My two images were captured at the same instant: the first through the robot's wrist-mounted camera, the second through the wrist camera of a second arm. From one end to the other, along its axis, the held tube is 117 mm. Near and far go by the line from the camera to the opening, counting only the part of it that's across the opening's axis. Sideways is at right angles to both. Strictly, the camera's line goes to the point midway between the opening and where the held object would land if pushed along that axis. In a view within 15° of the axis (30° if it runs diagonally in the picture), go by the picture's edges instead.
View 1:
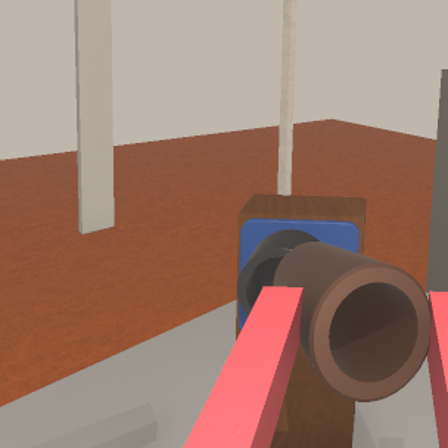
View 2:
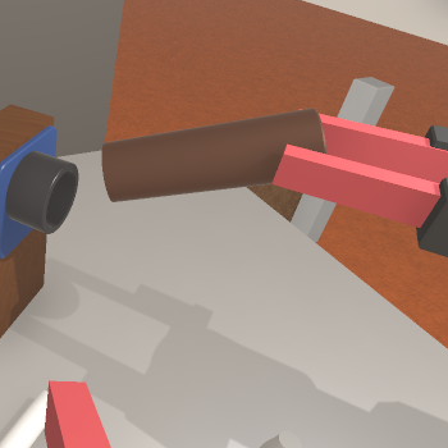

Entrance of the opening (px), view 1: (281, 289)
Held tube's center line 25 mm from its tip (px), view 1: (320, 286)
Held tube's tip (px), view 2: (109, 172)
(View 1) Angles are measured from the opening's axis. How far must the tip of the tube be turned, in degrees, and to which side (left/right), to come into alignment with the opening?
10 degrees, right
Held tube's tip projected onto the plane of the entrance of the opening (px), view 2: (77, 161)
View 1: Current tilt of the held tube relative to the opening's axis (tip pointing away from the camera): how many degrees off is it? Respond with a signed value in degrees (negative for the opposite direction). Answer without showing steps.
24
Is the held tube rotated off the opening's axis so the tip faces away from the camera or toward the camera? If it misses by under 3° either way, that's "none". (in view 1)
Away
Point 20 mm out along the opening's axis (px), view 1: (273, 309)
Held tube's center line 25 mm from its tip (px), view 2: (149, 166)
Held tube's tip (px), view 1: (312, 279)
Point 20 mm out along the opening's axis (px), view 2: (89, 209)
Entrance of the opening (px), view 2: (61, 199)
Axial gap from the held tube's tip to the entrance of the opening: 22.8 mm
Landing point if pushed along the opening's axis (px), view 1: (318, 260)
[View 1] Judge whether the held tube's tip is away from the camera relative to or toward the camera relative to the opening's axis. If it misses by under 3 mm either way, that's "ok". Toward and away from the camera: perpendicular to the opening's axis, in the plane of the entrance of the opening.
Toward
